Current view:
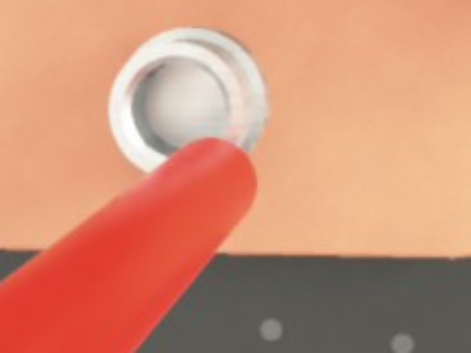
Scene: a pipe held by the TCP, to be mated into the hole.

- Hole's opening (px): (176, 110)
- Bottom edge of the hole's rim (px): (176, 159)
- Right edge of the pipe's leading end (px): (257, 184)
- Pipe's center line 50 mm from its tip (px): (123, 266)
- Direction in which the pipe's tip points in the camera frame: [0.17, -0.08, 0.98]
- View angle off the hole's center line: 14°
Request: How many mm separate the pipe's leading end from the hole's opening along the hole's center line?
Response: Unclear when looking along the axis: roughly 0 to 19 mm. A look from the side would help.
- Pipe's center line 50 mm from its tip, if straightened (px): (142, 248)
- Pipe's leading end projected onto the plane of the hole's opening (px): (212, 182)
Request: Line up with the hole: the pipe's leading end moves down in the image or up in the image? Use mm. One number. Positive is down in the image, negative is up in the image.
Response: -12.7
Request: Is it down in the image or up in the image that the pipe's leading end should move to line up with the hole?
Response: Up
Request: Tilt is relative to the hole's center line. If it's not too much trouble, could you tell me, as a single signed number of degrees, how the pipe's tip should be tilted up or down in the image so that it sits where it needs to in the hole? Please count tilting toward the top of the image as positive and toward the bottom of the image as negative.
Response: -3°
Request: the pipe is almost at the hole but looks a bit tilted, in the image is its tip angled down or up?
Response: its tip is angled up.
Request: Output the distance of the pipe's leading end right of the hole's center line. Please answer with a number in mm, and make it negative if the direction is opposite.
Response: +6.6
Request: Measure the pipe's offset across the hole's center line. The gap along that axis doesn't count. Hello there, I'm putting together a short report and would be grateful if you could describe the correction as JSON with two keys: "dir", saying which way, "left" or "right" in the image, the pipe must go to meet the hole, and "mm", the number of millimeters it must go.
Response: {"dir": "left", "mm": 6.6}
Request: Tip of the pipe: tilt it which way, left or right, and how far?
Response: 3° to the left
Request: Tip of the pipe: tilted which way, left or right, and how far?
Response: 3° to the right
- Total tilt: 4°
